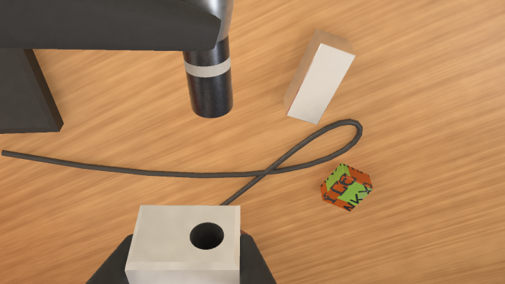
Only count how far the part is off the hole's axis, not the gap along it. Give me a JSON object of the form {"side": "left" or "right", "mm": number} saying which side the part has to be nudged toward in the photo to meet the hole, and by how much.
{"side": "left", "mm": 3.4}
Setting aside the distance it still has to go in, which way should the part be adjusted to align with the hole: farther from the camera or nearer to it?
Farther
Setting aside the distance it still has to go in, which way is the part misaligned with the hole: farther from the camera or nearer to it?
Nearer
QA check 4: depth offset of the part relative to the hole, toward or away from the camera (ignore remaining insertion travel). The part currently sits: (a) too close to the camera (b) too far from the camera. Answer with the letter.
a
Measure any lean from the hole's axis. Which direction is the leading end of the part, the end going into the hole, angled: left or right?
right
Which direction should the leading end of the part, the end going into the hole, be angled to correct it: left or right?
left
